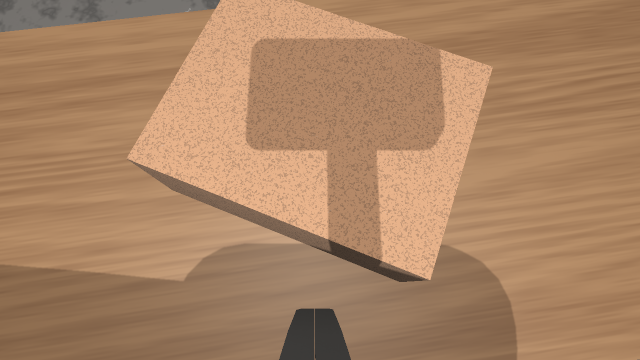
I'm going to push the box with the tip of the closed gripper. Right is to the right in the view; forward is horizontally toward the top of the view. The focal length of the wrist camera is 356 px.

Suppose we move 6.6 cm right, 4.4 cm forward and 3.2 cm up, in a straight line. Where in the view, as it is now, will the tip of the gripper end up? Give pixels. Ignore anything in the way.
(489, 192)

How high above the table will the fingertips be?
4.8 cm

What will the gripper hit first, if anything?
The box

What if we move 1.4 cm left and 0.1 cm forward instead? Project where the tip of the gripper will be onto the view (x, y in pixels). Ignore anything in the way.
(281, 309)

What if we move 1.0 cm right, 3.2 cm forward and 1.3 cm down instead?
(335, 240)

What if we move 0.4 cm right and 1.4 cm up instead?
(324, 314)

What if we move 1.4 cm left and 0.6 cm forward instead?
(283, 296)

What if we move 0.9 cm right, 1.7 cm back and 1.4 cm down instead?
(333, 351)

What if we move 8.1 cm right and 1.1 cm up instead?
(517, 313)

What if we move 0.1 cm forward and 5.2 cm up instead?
(314, 320)
